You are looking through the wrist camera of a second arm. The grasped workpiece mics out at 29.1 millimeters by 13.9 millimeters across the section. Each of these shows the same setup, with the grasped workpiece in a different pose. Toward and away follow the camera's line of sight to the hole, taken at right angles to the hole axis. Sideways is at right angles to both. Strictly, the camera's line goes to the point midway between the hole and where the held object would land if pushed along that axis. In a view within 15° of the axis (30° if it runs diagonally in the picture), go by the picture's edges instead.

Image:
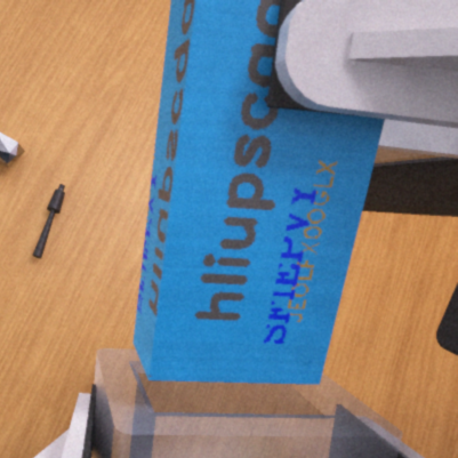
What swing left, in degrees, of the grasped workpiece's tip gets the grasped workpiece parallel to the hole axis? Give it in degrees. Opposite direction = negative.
-1
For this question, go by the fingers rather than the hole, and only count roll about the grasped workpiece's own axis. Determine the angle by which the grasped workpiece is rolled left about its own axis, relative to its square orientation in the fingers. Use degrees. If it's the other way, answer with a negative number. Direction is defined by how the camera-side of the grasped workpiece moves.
0
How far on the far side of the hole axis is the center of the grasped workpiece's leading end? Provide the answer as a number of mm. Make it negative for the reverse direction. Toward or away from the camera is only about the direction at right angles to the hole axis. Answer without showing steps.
-5.6
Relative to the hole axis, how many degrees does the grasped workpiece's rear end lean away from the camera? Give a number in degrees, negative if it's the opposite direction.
-3
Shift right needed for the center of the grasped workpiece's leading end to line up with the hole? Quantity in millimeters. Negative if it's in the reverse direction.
1.9
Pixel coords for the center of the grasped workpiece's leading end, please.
[219, 362]
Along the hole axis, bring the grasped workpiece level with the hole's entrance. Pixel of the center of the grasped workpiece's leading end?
[215, 396]

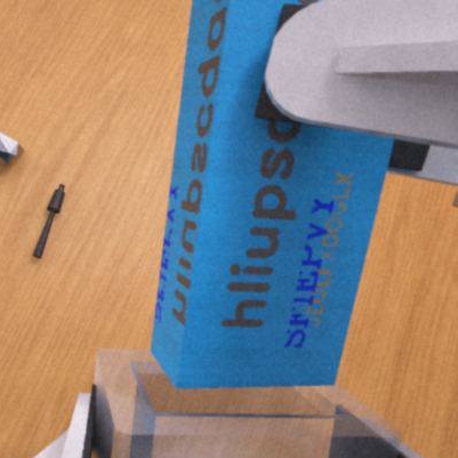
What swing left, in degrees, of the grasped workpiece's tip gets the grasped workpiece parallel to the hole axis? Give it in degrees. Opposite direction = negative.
-1
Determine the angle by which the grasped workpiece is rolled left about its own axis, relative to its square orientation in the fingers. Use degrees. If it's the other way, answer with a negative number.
-28
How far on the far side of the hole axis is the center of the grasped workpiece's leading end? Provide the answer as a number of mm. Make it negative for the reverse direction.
-2.8
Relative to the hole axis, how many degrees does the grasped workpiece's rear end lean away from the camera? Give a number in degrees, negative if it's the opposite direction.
-2
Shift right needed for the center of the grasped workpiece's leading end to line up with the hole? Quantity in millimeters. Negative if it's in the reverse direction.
-1.3
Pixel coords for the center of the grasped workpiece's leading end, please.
[237, 367]
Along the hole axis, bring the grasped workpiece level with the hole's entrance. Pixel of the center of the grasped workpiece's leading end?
[233, 393]

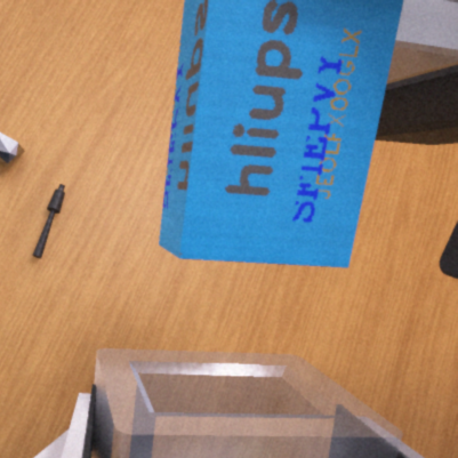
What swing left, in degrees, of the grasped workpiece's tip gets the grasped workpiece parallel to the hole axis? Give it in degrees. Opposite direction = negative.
0
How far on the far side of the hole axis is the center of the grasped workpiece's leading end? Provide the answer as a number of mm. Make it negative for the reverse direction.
0.0
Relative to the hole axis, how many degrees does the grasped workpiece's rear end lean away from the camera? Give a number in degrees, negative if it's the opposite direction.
0
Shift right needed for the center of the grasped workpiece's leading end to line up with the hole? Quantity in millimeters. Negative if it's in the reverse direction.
0.0
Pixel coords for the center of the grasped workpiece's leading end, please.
[246, 255]
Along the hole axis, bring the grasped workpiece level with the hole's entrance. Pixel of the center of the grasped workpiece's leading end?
[227, 385]

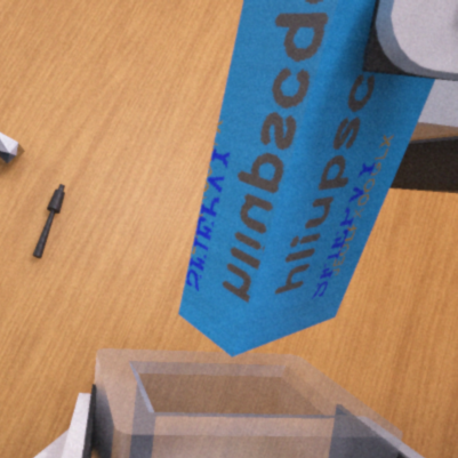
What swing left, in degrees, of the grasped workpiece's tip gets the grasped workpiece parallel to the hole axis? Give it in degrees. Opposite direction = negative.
-6
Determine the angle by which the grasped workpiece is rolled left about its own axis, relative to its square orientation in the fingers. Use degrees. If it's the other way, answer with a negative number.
-26
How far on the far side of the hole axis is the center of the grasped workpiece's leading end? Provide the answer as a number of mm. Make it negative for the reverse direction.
6.0
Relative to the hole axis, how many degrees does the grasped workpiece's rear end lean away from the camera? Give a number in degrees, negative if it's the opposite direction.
-15
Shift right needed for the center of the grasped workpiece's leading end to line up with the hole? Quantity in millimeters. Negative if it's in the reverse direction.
-3.6
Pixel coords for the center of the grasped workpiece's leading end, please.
[258, 316]
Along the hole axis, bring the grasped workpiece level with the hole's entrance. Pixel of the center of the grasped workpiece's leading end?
[248, 377]

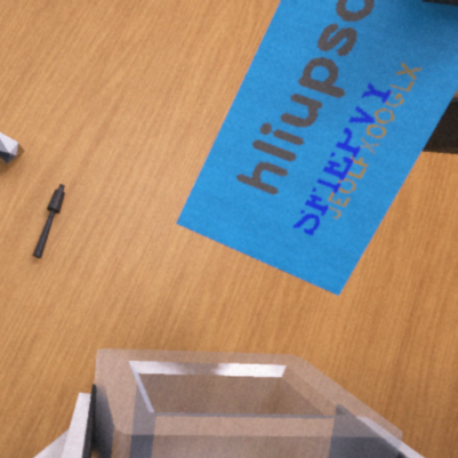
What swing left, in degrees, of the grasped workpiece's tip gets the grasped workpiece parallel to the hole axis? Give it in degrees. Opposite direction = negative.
-18
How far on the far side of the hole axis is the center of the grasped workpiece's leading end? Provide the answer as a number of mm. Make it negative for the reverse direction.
3.5
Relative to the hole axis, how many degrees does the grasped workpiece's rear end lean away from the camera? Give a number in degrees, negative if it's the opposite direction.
7
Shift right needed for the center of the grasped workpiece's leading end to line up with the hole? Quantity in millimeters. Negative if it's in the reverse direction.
-0.8
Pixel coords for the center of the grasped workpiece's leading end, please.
[251, 256]
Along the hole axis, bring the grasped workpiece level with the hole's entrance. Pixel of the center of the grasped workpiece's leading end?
[232, 378]

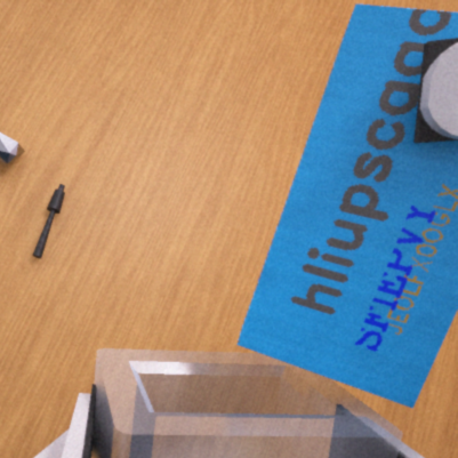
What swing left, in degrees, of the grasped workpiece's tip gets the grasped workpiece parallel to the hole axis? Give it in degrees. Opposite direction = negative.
-9
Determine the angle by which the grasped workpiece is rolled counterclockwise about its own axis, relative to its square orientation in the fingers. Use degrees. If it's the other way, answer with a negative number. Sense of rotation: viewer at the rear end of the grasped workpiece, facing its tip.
-11
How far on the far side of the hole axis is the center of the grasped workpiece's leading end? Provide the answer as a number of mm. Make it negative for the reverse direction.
8.0
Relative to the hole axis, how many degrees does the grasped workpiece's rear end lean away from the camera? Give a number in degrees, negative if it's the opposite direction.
5
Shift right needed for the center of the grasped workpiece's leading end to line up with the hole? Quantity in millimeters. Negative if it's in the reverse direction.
-14.5
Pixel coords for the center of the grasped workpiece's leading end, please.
[315, 363]
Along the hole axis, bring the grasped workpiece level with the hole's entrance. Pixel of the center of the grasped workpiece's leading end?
[310, 388]
